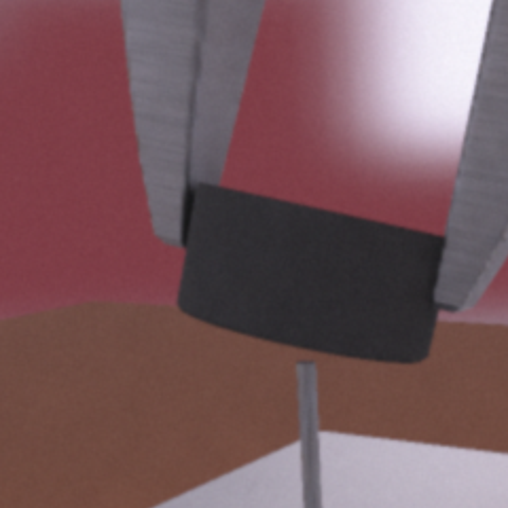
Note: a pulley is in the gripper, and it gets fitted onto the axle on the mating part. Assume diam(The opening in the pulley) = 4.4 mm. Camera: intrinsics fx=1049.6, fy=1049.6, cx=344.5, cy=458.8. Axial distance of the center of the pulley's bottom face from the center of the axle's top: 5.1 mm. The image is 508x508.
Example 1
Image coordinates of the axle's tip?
[305, 362]
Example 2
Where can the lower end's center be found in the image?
[302, 333]
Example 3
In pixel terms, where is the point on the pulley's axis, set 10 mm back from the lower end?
[315, 270]
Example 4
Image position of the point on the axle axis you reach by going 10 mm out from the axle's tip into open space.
[302, 300]
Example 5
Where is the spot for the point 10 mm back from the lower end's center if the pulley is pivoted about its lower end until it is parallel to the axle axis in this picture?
[299, 269]
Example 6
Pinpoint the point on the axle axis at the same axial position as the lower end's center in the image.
[304, 330]
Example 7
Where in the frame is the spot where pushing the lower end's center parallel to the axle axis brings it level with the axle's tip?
[304, 365]
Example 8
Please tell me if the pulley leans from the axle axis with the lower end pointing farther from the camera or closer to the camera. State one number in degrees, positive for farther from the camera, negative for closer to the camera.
-3
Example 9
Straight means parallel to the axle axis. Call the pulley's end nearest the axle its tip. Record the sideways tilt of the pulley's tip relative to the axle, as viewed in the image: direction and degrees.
Left, 15°
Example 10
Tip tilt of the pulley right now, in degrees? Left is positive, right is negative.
+15°
